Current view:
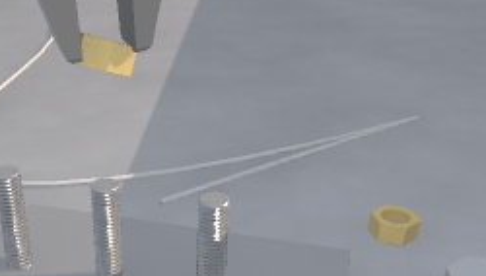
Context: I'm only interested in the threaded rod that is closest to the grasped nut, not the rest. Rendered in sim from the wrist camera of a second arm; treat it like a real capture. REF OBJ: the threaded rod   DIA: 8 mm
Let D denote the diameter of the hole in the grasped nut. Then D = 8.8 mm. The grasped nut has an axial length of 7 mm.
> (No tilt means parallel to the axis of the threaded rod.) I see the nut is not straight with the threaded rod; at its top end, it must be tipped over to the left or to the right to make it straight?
It must be tipped to the left.

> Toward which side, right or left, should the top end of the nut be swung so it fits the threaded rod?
left

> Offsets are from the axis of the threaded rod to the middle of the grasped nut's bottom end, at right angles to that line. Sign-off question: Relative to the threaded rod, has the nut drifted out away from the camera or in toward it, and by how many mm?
In toward the camera, 3.7 mm

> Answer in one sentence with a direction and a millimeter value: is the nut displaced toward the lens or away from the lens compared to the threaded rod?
It is displaced 3.7 mm toward the lens.

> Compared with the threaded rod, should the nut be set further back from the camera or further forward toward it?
Further back

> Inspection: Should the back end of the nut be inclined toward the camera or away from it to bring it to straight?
The back end should be inclined 15° toward the camera.

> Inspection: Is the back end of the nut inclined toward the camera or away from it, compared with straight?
The back end is inclined 15° away from the camera.

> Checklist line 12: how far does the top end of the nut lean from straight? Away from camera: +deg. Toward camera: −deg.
15°
